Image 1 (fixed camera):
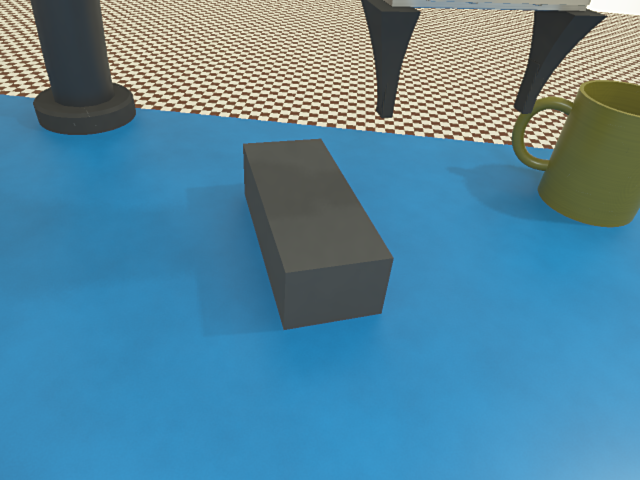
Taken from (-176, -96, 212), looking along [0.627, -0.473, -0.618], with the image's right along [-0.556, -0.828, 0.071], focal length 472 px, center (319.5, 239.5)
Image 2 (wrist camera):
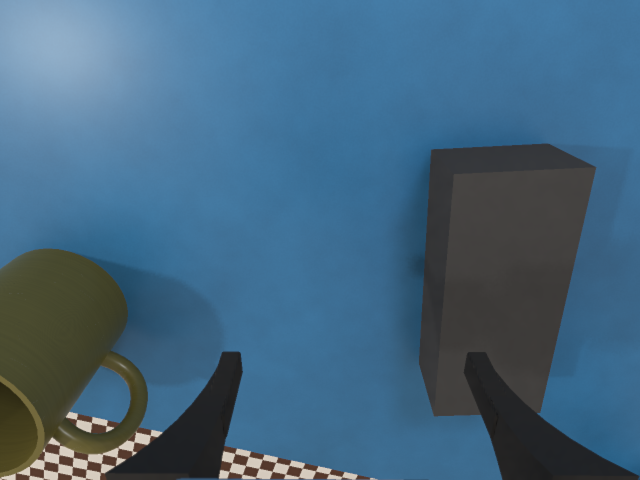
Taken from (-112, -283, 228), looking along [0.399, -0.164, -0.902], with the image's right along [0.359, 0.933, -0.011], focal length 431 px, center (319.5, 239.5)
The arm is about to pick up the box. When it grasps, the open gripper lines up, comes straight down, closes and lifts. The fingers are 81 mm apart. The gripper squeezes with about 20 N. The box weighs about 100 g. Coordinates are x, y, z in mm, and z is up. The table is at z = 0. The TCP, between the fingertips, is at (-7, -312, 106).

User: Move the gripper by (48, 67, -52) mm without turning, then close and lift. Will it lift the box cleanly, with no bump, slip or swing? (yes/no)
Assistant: no

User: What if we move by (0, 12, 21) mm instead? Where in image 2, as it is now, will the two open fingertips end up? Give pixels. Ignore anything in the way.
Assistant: (265, 395) and (521, 396)

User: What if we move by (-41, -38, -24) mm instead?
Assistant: (120, 270) and (327, 269)

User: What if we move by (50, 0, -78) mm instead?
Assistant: (303, 332) and (444, 332)

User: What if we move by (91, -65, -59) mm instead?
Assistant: (225, 434) and (361, 434)

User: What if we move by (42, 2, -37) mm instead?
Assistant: (296, 372) and (465, 372)

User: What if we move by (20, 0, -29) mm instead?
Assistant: (272, 349) and (455, 349)
